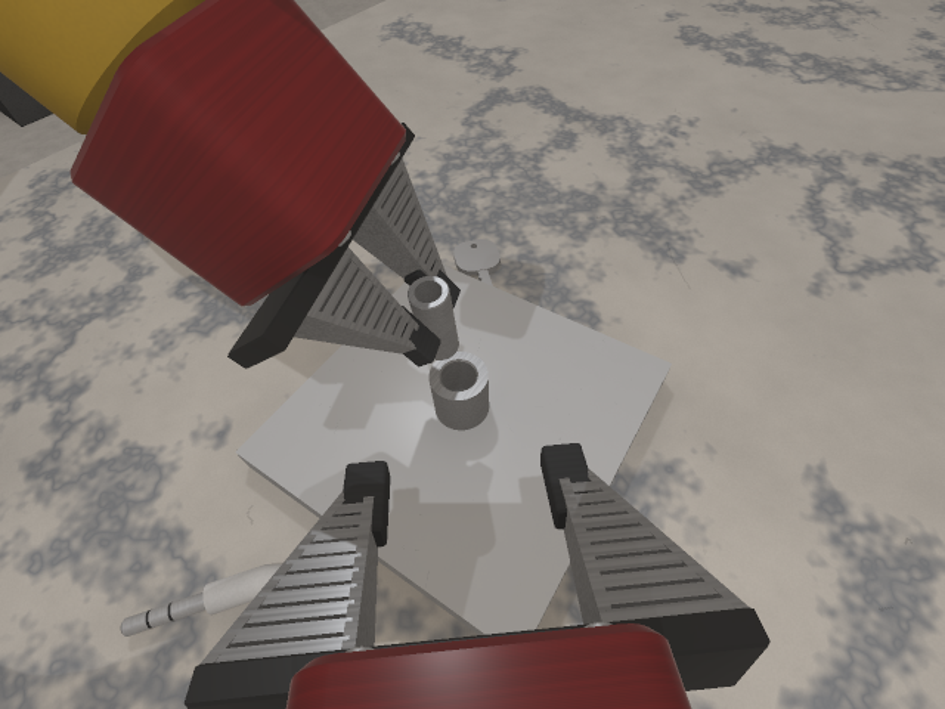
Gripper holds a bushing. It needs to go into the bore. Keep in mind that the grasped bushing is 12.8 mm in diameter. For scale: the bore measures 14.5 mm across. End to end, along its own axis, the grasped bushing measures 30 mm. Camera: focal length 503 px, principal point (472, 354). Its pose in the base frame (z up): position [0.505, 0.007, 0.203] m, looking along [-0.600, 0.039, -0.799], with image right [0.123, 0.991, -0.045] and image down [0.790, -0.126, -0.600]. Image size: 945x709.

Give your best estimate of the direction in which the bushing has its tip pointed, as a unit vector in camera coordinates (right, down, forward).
[0.07, 0.51, 0.86]

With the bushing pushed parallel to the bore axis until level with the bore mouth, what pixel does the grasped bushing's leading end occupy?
(447, 385)

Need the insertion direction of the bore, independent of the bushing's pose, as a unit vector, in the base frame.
[0.00, 0.00, -1.00]

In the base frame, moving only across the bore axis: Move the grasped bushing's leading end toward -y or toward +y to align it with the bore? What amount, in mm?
5 mm +y

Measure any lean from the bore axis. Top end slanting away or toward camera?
toward

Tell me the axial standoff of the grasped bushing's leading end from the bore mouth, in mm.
26

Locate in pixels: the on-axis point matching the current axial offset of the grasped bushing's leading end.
(453, 333)

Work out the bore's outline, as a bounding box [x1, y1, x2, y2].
[440, 360, 476, 390]

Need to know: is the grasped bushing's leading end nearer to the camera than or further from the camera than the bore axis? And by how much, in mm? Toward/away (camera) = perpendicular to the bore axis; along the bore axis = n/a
4 mm nearer

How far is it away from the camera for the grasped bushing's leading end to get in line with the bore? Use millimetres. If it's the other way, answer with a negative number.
4

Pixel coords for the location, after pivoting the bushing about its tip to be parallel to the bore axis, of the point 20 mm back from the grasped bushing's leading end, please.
(435, 306)

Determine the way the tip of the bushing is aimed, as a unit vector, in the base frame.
[-0.10, 0.04, -0.99]

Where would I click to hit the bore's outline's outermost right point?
(476, 372)

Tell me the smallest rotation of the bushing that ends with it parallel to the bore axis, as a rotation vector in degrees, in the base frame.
[-2, -6, 0]

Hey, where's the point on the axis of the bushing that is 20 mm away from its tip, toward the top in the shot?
(433, 311)

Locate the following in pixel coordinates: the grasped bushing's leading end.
(441, 344)

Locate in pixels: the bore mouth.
(458, 375)

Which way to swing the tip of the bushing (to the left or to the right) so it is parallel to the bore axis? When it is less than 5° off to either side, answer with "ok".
ok
